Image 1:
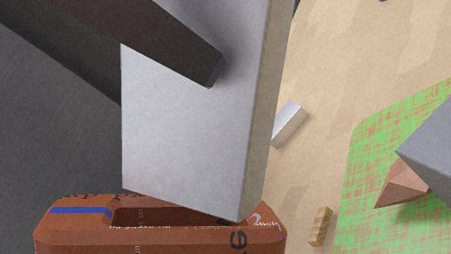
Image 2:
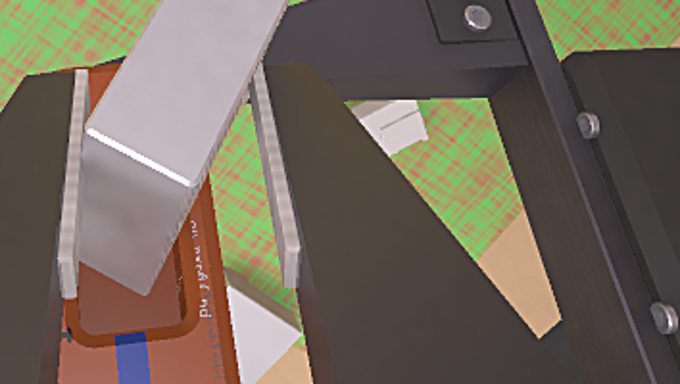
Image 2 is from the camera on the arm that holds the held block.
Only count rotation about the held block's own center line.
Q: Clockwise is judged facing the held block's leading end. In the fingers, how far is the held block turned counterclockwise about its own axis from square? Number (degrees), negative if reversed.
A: 29

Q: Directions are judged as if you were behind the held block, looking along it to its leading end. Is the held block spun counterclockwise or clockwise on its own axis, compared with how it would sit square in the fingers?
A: clockwise

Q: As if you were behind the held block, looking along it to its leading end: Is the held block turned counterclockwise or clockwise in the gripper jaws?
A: clockwise
